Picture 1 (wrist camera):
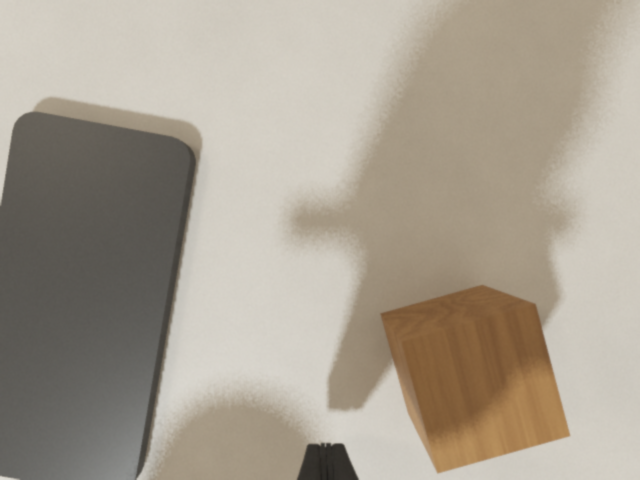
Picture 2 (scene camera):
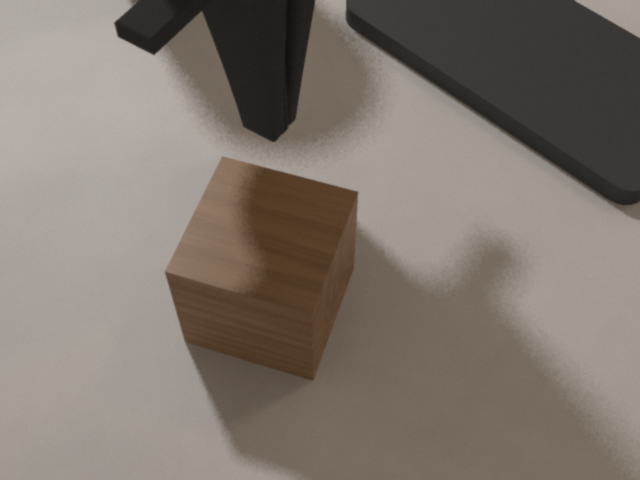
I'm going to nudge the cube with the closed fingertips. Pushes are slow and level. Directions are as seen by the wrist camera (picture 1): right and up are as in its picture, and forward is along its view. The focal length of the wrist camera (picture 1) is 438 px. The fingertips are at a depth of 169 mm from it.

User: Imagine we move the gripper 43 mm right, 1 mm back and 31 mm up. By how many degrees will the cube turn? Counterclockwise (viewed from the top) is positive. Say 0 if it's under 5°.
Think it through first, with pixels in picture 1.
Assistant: The push goes from (325, 460) to (438, 380).
In picture 1, it goes mostly right.
The center of mass is at (462, 366).
The push's line passes through the center of mass.
Pushing right, through the center of mass, slides it with almost no turn.
Answer: 0

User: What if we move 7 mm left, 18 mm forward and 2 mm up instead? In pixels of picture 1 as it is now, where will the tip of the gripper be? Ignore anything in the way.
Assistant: (307, 432)

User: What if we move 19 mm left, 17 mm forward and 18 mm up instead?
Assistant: (280, 398)

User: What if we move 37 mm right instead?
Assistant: (422, 460)
